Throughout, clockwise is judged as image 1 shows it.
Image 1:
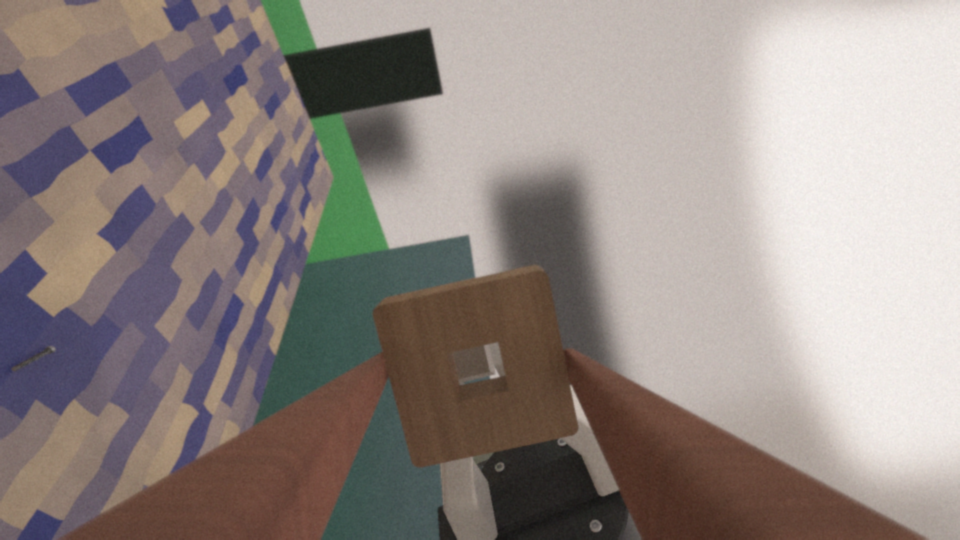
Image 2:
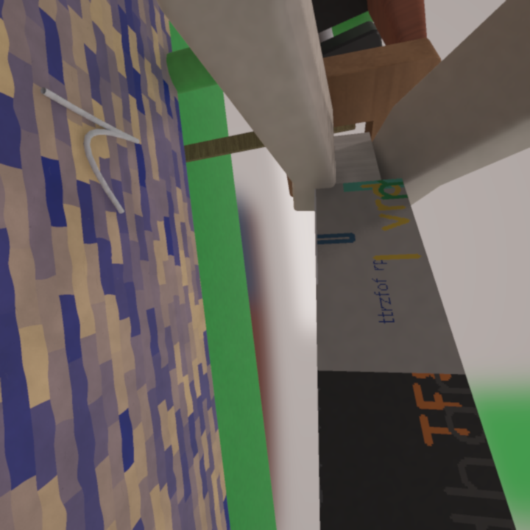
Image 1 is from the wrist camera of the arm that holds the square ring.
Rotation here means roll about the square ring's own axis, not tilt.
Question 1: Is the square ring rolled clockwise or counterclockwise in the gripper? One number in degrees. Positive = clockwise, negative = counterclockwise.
-12
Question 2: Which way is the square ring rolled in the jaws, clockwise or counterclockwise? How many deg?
counterclockwise, 12 degrees
